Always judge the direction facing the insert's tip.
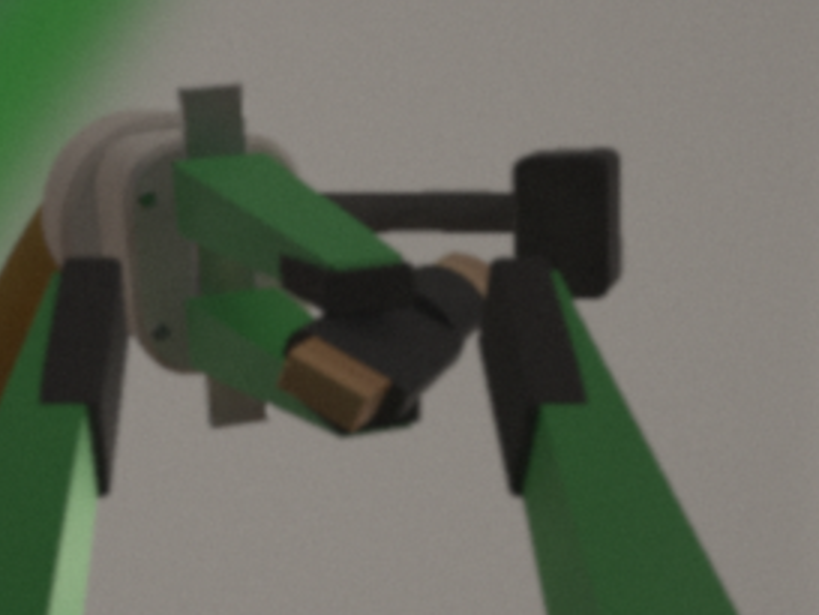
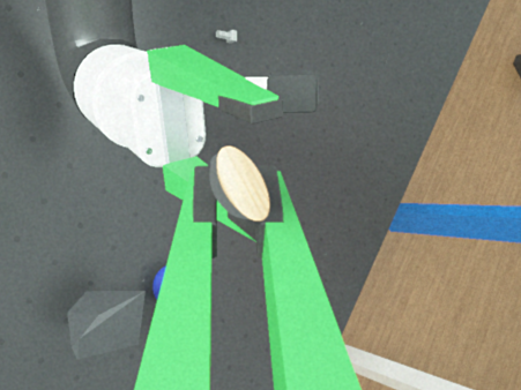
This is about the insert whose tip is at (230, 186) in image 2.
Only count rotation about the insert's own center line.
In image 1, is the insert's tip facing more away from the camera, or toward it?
Toward
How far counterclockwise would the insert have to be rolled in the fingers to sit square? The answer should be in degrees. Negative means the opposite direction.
29
